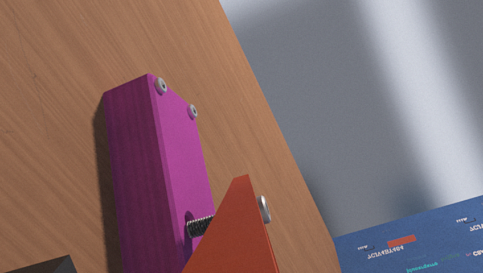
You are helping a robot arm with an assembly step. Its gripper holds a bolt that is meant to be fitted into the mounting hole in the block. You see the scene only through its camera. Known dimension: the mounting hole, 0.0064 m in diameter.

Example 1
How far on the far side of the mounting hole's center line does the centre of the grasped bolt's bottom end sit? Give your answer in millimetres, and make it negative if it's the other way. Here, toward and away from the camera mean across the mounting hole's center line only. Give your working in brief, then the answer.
Tip at (189, 230), mounting hole at (190, 223)
Gap along the axis ≈ 0.5 mm
Pushed straight in, it lands at (188, 230)
Its miss has a component of 4.8 px nearer to the camera
Scale that way ≈ 1.2 px/mm
Offset = 4.8 / 1.2 = 4.0 mm
Final answer: -4.0
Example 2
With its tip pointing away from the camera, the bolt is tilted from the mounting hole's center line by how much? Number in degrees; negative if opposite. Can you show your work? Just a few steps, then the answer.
Tip at (189, 230)
20 mm back along its center line: (246, 214)
If it were straight, that would be at (244, 212)
The difference has a component of 2.3 px further from the camera
At about 0.84 px/mm, that's 2.3 / 0.84 = 2.7 mm
Its back end leans asin(2.7 / 20) = 8° that way, so its tip points nearer to the camera
Final answer: -8
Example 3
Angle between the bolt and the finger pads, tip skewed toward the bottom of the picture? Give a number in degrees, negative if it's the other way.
0
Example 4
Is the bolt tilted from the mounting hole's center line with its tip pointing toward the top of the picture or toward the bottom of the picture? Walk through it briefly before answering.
Tip at (189, 230)
20 mm back along its center line: (246, 214)
If it were straight, that would be at (244, 212)
The difference has a component of 2.3 px toward the bottom of the picture
At about 3.11 px/mm, that's 2.3 / 3.11 = 0.7 mm
Its back end leans asin(0.7 / 20) = 2° that way, so its tip points toward the top of the picture
Final answer: up
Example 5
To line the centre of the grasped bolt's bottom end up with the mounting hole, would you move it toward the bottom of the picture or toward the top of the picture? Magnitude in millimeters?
2.1 mm up
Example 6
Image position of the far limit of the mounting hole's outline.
(194, 222)
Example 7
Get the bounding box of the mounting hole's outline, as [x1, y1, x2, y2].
[186, 214, 195, 232]
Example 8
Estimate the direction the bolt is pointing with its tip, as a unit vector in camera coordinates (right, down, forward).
[-0.95, 0.29, 0.11]
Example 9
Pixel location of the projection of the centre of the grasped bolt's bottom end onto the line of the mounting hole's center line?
(192, 222)
